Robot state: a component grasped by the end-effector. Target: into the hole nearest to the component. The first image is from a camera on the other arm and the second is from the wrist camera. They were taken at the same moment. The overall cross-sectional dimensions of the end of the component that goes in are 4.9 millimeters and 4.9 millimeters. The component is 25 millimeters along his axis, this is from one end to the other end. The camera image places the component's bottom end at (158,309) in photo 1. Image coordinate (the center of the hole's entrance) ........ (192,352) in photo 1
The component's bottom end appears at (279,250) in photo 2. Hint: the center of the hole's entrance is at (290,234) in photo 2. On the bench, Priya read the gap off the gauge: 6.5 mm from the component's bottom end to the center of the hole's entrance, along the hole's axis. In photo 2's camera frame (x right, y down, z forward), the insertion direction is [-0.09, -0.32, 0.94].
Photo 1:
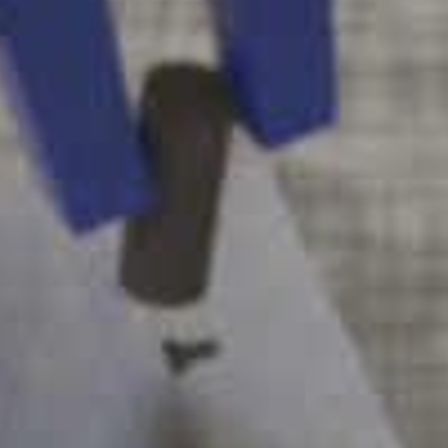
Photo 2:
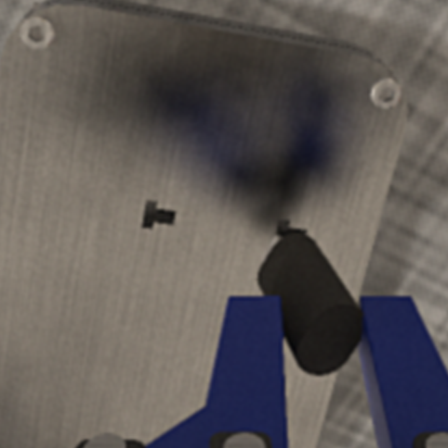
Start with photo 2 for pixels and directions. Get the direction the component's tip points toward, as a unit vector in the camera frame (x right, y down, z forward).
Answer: [-0.28, -0.33, 0.90]
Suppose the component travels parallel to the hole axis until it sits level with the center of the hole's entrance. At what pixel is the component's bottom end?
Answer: (275,232)
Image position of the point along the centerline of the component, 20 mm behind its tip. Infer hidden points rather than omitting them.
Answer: (319,319)
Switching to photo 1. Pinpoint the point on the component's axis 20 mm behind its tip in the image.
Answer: (182,140)
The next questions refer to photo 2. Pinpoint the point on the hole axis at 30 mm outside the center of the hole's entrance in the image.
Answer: (317,337)
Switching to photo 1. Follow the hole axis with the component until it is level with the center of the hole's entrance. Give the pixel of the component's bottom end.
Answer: (163,357)
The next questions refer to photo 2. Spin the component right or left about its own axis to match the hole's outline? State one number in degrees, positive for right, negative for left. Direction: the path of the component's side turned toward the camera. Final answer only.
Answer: -19.7
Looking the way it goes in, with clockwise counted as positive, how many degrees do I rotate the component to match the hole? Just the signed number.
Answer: -19.7
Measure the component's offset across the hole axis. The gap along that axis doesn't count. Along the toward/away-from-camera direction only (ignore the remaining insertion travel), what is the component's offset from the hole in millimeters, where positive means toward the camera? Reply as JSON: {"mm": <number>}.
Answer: {"mm": 1.3}
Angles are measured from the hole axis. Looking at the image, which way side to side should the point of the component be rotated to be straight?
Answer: Right
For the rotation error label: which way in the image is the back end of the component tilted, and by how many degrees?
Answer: Right, 10.4°
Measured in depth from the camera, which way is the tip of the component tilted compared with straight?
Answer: Toward the camera
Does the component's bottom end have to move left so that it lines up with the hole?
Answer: no
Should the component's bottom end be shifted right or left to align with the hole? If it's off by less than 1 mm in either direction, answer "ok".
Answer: right
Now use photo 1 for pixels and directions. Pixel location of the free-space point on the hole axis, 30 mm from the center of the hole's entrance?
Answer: (170,111)
